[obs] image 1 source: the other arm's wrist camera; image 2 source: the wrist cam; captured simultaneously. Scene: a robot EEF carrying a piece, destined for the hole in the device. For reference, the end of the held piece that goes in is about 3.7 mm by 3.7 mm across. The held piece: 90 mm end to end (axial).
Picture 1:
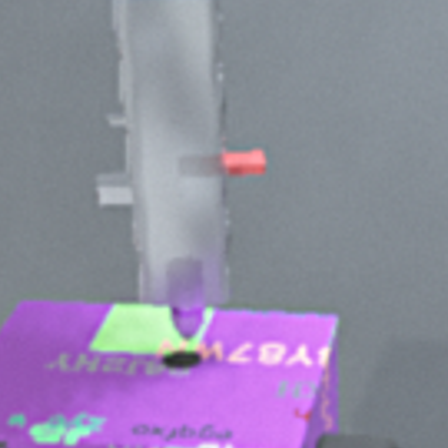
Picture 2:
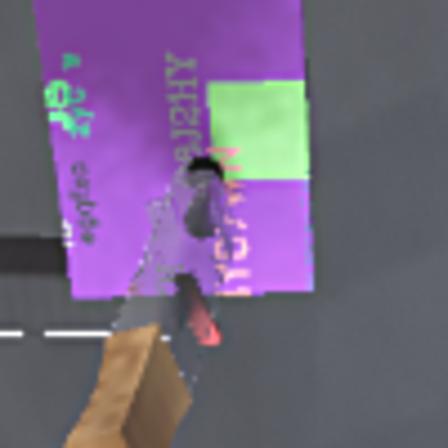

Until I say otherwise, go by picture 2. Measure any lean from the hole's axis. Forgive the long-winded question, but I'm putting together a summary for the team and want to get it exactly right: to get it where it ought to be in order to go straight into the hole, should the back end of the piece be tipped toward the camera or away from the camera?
Toward
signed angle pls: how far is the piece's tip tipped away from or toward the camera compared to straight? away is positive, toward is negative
-4°
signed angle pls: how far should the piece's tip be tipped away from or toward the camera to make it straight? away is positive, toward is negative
+4°
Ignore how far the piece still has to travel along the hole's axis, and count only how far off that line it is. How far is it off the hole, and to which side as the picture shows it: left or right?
1 mm to the right
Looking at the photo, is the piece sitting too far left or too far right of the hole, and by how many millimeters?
Too far right, 1 mm
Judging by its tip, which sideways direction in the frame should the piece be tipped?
Left
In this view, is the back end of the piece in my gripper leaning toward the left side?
Yes
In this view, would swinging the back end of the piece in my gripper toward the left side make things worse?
Yes
